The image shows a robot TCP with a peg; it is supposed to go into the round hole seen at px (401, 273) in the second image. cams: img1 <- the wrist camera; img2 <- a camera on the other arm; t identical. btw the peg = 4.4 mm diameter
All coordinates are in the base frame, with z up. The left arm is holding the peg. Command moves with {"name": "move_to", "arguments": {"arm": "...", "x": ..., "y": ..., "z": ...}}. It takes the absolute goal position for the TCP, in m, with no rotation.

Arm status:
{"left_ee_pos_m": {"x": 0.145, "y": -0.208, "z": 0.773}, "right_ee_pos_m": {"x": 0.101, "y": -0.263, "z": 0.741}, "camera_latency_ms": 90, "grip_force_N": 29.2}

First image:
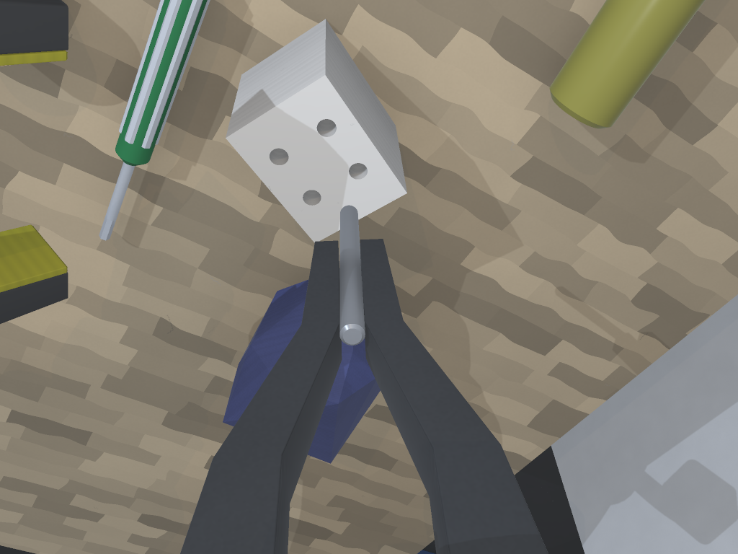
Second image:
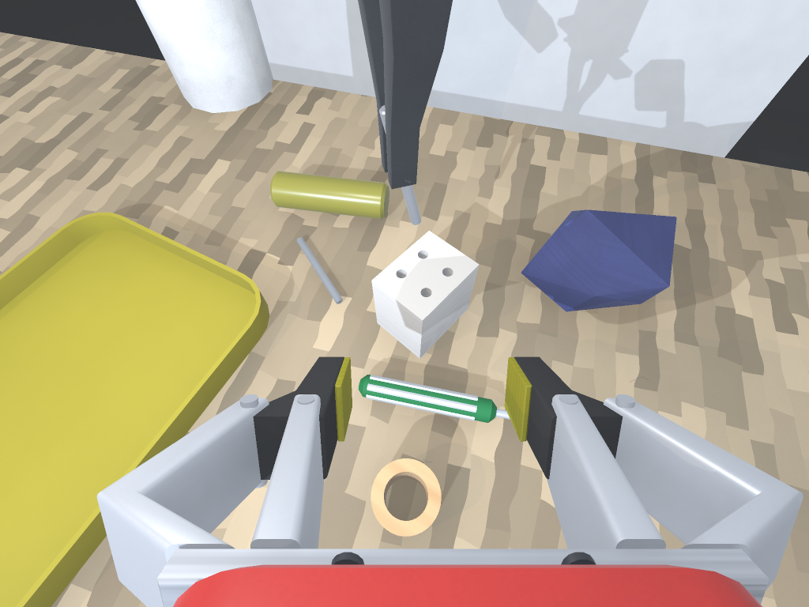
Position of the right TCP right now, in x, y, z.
{"x": 0.101, "y": -0.263, "z": 0.741}
